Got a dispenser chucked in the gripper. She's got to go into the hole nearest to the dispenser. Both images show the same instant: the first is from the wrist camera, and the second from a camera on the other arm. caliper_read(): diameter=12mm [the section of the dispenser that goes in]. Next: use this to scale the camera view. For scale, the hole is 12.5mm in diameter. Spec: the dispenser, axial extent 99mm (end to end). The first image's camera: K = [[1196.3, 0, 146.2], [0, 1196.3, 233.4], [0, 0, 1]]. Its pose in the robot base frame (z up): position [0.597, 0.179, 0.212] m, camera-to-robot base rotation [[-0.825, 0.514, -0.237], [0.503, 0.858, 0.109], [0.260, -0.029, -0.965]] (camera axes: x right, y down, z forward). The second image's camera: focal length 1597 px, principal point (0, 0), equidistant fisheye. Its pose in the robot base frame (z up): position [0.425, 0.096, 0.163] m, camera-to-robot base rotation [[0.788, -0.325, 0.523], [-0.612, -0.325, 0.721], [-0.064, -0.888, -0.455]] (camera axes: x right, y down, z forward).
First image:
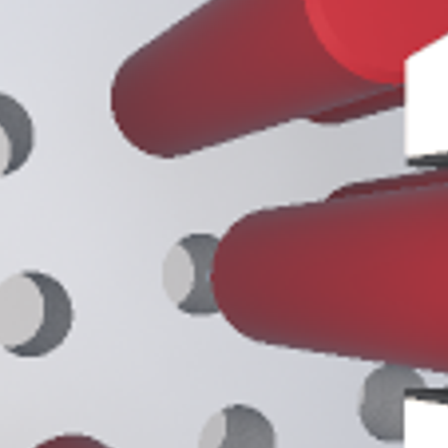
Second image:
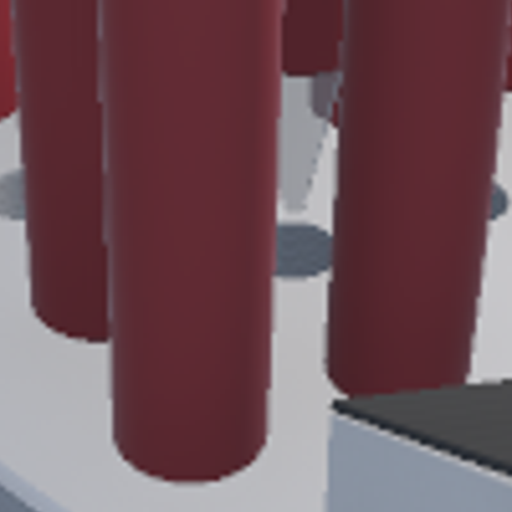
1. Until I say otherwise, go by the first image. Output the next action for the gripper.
It's lined up and straight, so guide it straight in.
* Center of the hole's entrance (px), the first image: (201, 274)
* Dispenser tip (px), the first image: (214, 275)
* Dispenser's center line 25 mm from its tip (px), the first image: (277, 276)
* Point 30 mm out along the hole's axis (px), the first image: (273, 275)
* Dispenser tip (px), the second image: (294, 207)
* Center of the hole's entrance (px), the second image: (291, 249)
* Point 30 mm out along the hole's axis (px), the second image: (299, 46)
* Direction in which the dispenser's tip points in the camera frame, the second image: [0.07, 0.89, 0.46]
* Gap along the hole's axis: 6.5 mm
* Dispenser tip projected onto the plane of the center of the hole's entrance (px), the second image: (292, 249)
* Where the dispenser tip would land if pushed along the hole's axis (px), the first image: (200, 275)
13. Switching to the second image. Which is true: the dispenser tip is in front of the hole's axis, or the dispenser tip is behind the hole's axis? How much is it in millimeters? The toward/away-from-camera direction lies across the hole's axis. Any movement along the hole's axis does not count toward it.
Behind, 0.1 mm
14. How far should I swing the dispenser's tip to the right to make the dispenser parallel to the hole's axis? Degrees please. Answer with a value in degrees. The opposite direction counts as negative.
0
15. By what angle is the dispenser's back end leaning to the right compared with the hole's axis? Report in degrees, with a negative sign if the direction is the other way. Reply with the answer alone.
0
